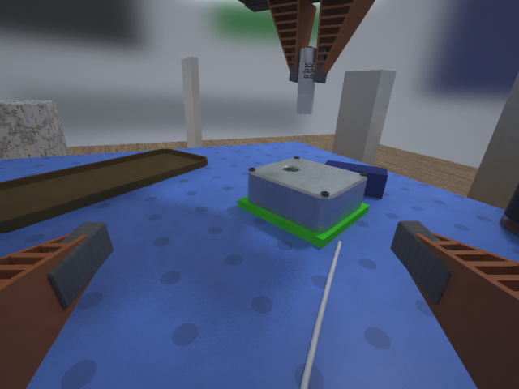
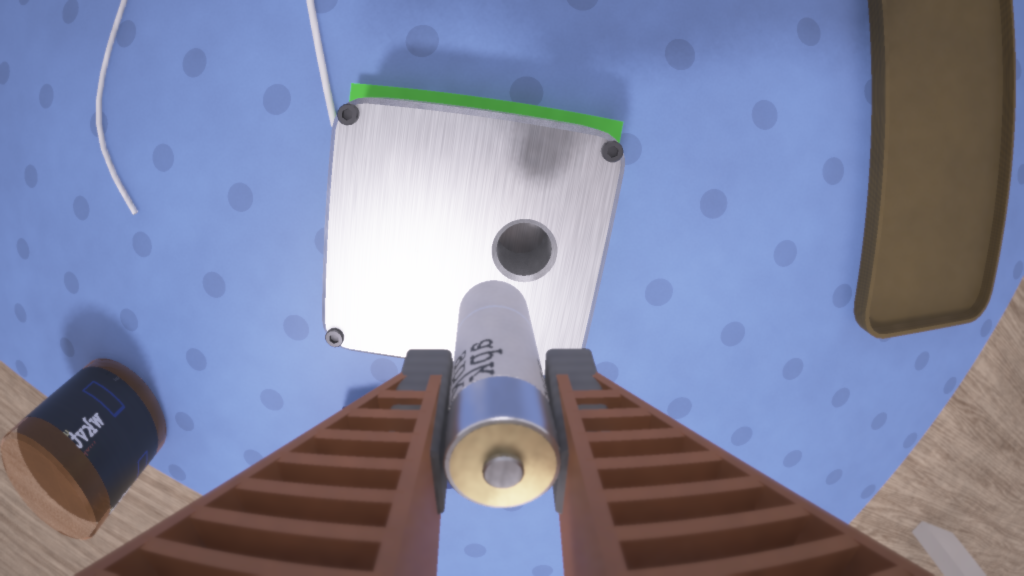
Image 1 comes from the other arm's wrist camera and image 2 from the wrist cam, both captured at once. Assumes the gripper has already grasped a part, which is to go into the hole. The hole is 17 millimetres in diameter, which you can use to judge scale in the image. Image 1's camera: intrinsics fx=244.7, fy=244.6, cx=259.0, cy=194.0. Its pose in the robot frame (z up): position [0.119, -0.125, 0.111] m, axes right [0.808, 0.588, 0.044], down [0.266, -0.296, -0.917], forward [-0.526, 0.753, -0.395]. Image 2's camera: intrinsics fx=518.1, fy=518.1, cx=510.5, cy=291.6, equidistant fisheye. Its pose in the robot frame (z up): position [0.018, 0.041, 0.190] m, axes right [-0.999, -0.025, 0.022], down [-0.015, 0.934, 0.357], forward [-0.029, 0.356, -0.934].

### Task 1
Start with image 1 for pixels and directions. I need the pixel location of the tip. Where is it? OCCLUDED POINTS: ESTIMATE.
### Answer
[304, 113]
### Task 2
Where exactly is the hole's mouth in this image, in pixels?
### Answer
[290, 168]
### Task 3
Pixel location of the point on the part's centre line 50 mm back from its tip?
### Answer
[309, 48]
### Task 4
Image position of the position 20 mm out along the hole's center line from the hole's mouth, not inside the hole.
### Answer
[292, 148]
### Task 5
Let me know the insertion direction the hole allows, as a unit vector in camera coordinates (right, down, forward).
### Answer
[-0.04, 0.92, 0.40]
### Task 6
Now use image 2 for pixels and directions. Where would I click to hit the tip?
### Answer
[493, 312]
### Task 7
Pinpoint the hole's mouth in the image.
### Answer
[524, 251]
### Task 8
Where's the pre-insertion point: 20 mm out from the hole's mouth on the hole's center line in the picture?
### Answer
[528, 272]
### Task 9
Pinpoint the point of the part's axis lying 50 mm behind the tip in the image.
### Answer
[503, 467]
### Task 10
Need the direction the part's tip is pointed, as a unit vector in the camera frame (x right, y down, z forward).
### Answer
[-0.05, -0.34, 0.94]
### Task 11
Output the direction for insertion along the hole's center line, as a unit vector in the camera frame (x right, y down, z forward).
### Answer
[-0.02, -0.36, 0.93]
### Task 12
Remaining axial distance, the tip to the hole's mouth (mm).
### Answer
53.1 mm
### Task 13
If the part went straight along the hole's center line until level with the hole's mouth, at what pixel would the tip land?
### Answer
[495, 243]
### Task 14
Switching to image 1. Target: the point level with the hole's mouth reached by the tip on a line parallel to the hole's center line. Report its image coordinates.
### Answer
[297, 170]
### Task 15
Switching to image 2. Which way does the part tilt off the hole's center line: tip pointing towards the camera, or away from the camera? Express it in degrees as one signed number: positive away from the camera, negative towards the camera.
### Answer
1
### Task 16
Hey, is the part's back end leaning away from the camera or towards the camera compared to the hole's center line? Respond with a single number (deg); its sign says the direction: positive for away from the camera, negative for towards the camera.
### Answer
-1
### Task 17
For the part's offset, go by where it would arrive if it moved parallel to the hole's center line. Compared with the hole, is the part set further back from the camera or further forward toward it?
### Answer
Further forward
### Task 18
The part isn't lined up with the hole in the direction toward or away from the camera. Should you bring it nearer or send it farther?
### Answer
Farther
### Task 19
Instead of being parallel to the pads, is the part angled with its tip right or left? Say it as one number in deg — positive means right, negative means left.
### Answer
-2
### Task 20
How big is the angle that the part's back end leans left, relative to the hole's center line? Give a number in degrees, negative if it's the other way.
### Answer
-2
